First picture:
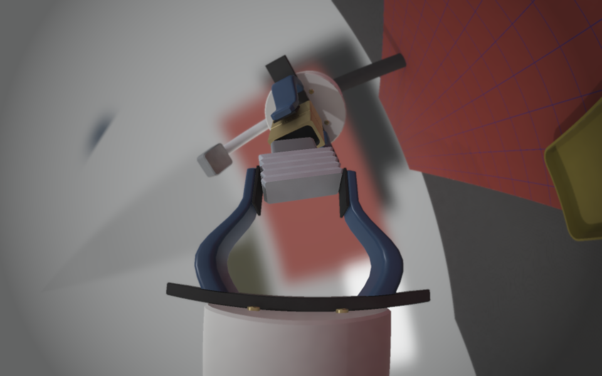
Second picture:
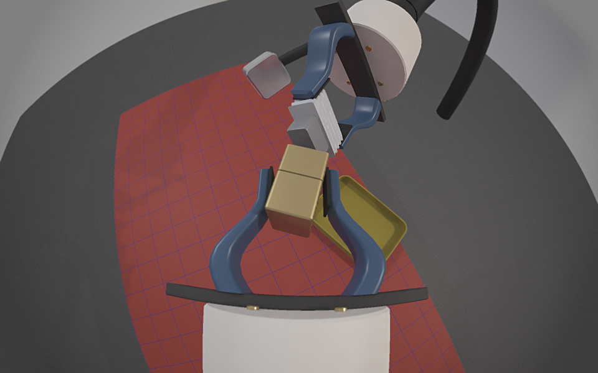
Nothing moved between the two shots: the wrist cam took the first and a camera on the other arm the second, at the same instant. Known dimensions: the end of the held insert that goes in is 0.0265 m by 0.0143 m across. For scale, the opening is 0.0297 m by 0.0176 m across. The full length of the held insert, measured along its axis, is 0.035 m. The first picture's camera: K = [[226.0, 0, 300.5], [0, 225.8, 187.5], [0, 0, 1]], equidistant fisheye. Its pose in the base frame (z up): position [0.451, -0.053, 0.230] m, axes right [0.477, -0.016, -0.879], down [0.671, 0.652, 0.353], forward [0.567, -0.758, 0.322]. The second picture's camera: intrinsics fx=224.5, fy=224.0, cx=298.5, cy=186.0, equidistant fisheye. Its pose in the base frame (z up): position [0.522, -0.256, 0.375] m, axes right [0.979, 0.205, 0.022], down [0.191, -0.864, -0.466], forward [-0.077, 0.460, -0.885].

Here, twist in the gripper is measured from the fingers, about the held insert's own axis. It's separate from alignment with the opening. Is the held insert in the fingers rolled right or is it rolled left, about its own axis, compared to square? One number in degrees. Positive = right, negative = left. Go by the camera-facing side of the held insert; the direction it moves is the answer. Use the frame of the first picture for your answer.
0
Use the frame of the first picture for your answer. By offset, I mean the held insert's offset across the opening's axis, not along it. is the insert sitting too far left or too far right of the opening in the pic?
too far left
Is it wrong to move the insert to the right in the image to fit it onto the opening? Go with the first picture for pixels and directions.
No
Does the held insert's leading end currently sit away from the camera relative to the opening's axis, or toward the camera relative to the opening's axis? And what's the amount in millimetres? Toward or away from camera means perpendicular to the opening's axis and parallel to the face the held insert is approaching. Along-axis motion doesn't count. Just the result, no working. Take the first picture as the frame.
4.0 mm toward
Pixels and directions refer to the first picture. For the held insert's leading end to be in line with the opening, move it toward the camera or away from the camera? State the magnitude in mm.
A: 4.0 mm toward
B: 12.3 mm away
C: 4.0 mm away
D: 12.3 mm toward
C
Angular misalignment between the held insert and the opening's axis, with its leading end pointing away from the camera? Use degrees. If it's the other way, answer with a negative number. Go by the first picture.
-3
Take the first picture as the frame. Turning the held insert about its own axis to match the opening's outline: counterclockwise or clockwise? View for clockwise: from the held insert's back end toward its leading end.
counterclockwise
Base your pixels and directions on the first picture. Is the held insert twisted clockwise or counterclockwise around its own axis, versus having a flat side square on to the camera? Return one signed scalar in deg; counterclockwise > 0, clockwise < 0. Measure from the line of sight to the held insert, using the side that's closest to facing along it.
-13
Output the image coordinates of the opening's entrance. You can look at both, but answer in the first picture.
(296, 142)
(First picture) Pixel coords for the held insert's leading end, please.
(292, 147)
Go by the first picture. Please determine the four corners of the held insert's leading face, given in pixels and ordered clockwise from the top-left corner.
(271, 141), (312, 137), (311, 154), (272, 158)
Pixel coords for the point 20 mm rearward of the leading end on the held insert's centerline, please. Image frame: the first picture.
(298, 169)
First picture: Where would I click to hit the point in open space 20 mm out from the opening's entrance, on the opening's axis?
(295, 160)
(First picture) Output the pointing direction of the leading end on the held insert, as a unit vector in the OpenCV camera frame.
[-0.20, -0.72, 0.66]
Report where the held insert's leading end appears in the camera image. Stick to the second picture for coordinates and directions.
(304, 146)
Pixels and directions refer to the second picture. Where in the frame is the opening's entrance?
(306, 166)
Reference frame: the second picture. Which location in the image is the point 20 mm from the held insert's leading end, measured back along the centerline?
(316, 127)
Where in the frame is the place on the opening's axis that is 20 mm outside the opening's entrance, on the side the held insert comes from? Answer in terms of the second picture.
(314, 139)
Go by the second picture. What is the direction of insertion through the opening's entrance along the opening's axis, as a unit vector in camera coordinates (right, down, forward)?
[-0.26, 0.86, -0.43]
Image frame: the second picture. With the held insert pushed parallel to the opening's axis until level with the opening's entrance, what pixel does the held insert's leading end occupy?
(298, 164)
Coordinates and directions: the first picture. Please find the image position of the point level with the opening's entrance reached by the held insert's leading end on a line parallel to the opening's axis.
(293, 137)
